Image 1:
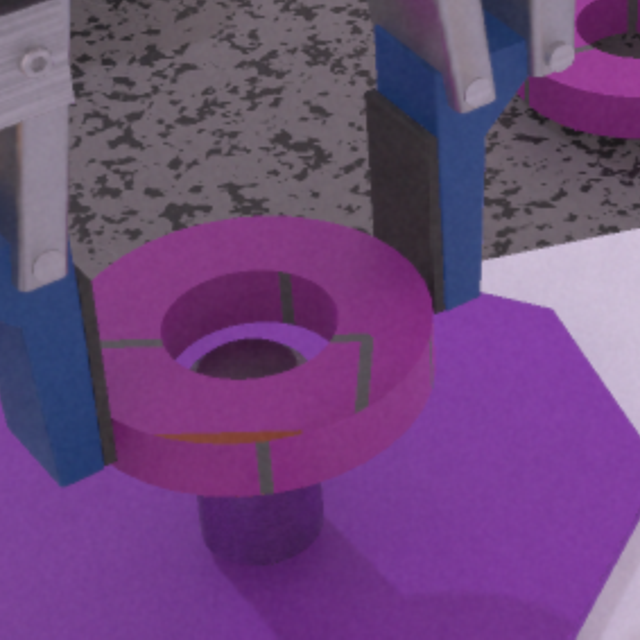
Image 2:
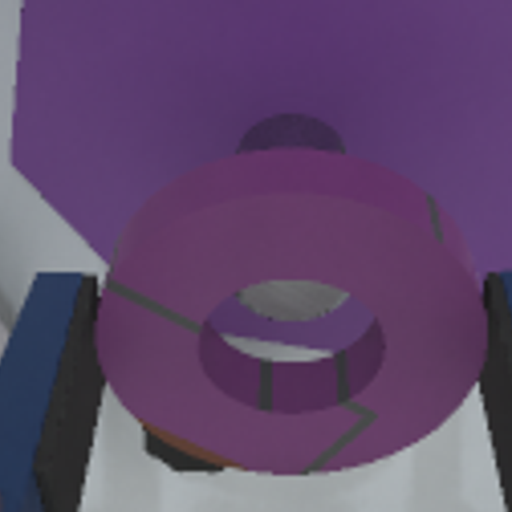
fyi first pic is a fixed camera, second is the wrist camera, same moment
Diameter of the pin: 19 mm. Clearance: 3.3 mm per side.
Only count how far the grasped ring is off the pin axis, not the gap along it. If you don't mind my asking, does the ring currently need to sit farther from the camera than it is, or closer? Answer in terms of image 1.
farther
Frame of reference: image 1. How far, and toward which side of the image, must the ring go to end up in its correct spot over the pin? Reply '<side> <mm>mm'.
left 1mm
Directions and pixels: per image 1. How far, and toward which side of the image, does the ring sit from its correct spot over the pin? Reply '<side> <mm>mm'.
right 1mm
